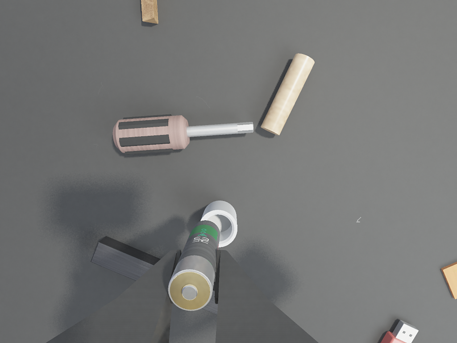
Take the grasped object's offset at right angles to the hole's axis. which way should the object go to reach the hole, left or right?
right
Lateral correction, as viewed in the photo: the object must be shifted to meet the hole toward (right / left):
Right
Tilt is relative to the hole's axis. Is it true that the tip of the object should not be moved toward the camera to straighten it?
Yes
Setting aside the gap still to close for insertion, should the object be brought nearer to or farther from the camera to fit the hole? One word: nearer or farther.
farther
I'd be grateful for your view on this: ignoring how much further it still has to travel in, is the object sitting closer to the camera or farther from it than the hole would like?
closer
